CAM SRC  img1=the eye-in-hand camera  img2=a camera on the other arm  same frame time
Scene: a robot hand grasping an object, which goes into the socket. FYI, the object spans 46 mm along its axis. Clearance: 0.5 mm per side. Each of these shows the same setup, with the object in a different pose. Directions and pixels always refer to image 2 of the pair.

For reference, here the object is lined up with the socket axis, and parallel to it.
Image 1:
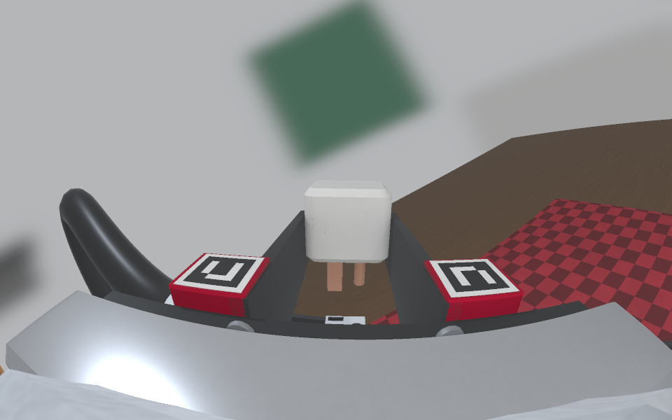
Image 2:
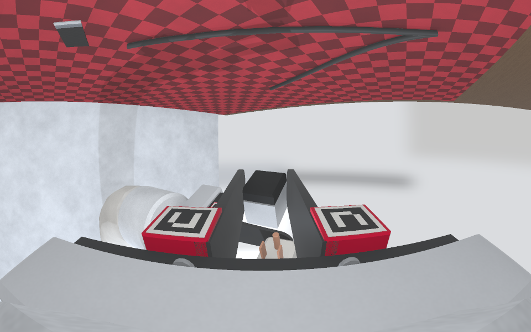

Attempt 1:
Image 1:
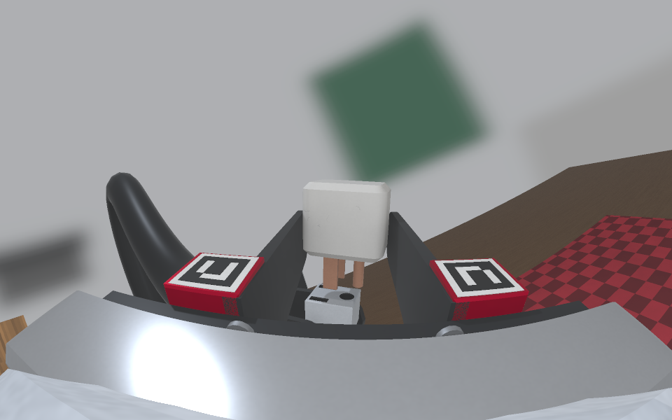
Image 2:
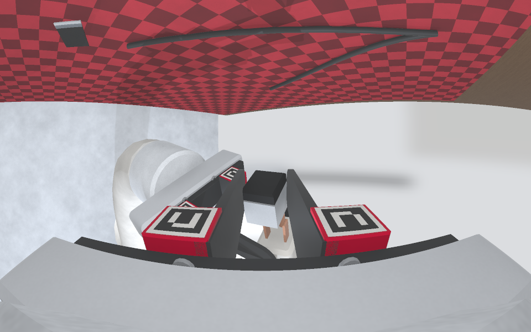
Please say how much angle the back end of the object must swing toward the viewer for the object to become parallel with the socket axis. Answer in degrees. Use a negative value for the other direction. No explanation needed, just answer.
0.0
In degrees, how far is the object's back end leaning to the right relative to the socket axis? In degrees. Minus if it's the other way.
0.0
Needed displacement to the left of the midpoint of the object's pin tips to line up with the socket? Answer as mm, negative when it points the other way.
5
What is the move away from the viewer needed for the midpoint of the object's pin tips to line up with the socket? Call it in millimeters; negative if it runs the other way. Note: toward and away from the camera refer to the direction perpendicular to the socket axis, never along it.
-2

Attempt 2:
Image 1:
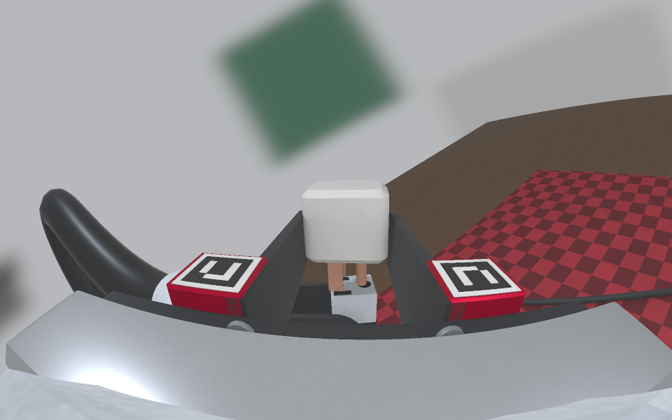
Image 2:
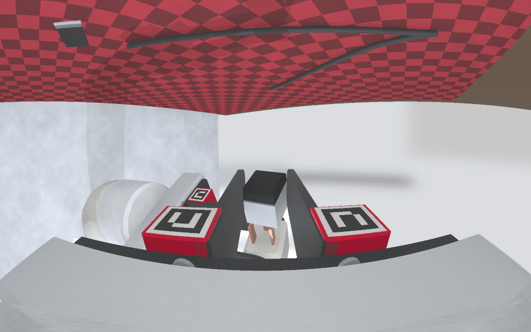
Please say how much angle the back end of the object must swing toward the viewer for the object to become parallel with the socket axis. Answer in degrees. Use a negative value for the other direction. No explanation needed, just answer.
-0.1
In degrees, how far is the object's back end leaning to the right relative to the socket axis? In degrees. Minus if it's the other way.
0.6
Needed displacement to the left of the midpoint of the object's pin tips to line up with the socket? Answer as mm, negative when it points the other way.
-4

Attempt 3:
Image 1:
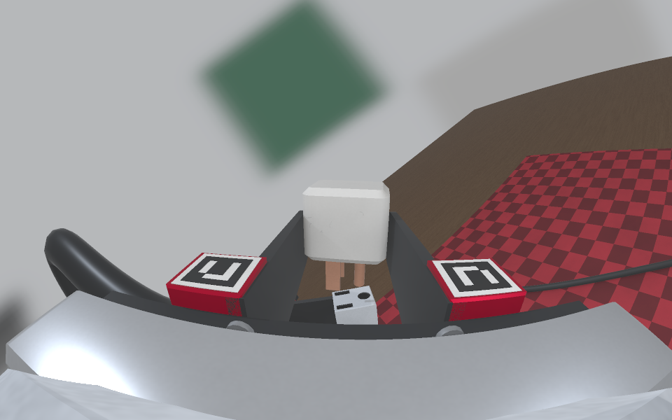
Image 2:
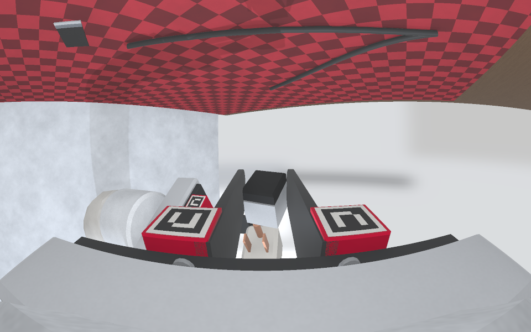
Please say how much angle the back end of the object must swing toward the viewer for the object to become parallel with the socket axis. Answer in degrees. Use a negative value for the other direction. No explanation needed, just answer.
7.5
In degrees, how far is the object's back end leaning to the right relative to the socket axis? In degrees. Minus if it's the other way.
4.4
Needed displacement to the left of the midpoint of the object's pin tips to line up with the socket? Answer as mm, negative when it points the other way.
-10
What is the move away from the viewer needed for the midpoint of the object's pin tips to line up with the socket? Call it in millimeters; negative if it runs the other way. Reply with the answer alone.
-3

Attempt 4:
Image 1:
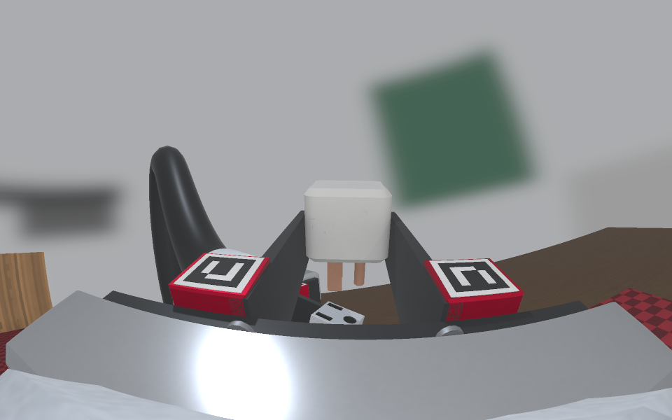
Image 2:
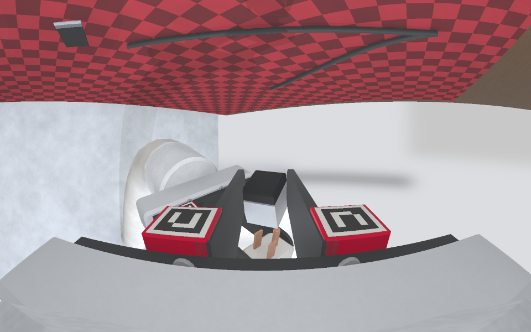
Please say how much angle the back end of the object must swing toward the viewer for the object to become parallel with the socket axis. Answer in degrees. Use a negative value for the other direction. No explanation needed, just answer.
-3.2
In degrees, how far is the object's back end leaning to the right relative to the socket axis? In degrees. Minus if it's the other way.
-13.0
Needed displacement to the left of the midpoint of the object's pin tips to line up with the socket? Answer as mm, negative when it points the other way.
0
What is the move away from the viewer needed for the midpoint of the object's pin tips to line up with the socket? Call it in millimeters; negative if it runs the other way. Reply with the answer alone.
0
